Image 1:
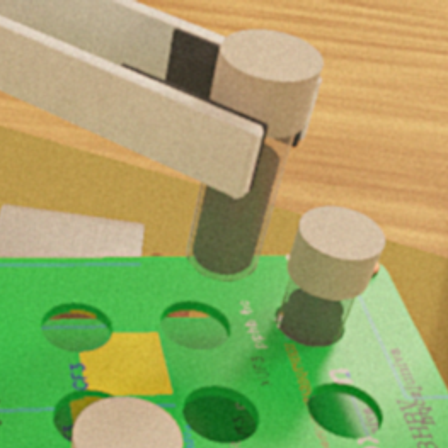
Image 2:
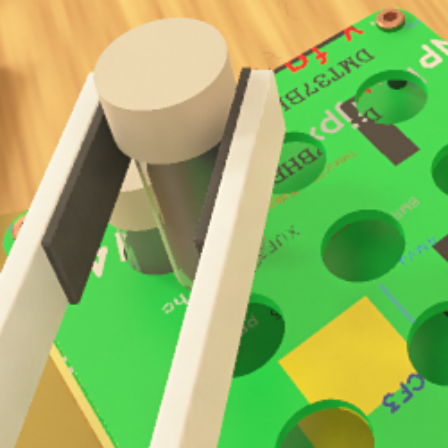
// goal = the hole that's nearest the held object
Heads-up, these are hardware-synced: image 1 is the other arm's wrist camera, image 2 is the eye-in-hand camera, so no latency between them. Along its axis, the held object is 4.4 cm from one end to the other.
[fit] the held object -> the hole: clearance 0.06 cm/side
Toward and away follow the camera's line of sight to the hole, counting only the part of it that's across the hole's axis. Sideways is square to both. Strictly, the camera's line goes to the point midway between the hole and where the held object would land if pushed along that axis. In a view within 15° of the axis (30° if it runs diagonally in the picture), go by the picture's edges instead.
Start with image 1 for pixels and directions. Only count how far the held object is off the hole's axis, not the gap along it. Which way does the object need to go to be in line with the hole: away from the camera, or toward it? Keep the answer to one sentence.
It needs to go away from the camera.
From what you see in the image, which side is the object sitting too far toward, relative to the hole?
The right
